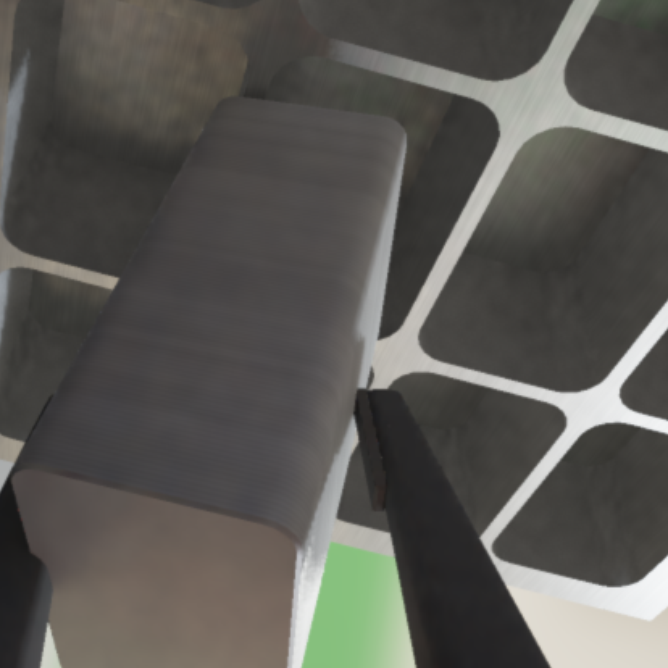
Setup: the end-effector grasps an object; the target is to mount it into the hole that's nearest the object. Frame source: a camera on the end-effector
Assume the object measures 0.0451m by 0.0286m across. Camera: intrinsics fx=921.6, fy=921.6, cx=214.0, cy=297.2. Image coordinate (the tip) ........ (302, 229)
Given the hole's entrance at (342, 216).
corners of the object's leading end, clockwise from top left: (217, 94), (407, 120), (374, 343), (220, 314)
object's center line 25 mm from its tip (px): (263, 335)
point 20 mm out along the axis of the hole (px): (337, 300)
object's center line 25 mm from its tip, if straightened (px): (290, 339)
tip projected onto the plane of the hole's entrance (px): (303, 220)
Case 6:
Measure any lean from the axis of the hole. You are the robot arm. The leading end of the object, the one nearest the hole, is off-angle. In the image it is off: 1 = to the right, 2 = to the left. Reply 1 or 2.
1
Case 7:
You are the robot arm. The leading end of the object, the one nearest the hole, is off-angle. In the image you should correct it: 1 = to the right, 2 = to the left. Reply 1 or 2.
2
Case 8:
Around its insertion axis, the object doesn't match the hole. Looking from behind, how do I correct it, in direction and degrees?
Clockwise by 14°
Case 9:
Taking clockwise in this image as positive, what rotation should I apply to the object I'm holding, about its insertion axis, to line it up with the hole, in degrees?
+14°
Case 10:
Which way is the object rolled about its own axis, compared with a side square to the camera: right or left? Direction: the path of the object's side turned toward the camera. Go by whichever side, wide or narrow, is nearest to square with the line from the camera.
left
